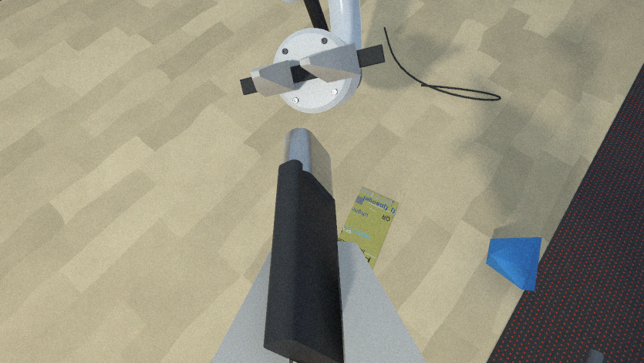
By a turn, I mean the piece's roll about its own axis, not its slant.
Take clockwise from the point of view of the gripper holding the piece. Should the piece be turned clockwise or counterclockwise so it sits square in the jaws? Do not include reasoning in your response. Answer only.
Clockwise
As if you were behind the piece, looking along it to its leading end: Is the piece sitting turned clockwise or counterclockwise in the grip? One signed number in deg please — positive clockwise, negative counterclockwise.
-30.6
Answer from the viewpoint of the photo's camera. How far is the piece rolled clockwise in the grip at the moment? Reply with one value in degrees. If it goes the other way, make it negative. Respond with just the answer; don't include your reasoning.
-30.6
